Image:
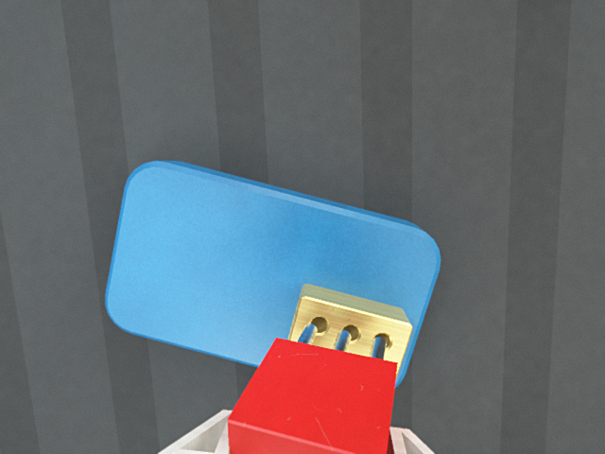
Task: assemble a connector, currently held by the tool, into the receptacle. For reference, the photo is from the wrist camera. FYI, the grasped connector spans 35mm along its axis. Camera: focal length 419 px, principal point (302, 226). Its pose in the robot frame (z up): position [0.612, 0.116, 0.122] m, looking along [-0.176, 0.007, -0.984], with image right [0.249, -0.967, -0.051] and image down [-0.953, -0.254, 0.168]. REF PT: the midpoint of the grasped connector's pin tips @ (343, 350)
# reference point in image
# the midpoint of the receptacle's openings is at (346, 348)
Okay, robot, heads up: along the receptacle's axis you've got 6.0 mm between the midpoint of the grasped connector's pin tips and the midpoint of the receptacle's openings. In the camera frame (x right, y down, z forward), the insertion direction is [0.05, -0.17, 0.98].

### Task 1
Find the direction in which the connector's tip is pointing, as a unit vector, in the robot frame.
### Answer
[0.23, -0.18, -0.96]
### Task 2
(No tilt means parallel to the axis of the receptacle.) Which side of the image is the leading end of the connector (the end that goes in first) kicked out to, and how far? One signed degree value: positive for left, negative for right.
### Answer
-15°
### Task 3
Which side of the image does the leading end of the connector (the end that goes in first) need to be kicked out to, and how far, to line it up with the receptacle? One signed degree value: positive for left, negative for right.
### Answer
15°
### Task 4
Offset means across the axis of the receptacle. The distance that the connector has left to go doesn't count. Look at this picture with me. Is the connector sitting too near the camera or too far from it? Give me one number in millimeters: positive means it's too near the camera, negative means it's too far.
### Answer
+2 mm
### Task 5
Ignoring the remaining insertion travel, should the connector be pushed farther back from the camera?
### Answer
Yes.
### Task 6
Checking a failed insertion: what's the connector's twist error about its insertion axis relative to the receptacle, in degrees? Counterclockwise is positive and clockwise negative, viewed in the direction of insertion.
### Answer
11°
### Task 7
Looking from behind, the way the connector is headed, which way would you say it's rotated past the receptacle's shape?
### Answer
Counterclockwise.
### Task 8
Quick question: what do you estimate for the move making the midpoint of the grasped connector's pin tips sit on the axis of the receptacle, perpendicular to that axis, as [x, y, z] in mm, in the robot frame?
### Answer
[-2.0, -1.6, 0.0]
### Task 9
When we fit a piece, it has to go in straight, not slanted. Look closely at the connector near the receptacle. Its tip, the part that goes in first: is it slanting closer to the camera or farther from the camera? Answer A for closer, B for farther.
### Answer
A
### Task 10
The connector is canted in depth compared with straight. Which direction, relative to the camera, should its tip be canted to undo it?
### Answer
Away from the camera
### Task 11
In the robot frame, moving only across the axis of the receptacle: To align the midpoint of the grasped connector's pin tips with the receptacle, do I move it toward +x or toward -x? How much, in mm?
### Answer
-x, 2 mm
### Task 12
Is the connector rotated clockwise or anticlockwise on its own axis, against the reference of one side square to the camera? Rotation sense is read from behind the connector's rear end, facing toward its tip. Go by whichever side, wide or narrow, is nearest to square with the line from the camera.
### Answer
anticlockwise
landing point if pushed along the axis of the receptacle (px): (342, 339)
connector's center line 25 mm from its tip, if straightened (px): (349, 416)
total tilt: 17°
